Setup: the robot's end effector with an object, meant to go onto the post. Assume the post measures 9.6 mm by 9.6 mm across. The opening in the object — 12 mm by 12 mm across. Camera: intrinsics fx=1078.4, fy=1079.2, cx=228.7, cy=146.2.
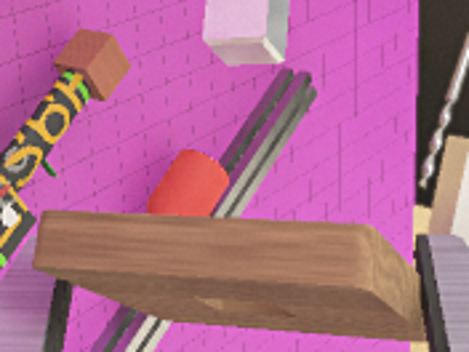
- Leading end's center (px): x=253, y=254
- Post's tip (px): x=243, y=54
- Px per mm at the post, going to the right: 6.8
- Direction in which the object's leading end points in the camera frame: [0.13, -0.95, 0.28]
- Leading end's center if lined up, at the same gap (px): x=226, y=243
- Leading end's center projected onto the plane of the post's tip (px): x=268, y=73

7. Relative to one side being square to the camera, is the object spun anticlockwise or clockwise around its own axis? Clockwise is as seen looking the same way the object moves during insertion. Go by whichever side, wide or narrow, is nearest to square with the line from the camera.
Anticlockwise

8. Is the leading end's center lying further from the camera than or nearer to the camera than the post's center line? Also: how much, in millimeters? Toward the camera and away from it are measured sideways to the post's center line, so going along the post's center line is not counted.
Further, 7.3 mm

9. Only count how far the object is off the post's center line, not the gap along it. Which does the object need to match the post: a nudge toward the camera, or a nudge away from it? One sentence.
It needs a nudge toward the camera.

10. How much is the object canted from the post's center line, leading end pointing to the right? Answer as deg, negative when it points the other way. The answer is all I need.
2

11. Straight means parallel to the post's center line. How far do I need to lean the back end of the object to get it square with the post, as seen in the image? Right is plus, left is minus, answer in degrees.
2°

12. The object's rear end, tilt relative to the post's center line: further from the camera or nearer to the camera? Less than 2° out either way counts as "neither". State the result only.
neither

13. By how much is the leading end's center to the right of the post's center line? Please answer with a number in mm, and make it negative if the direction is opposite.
4.0

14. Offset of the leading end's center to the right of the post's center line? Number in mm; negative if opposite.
4.0

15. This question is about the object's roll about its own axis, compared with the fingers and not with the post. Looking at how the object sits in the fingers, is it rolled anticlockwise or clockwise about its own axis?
Anticlockwise
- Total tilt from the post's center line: 2°
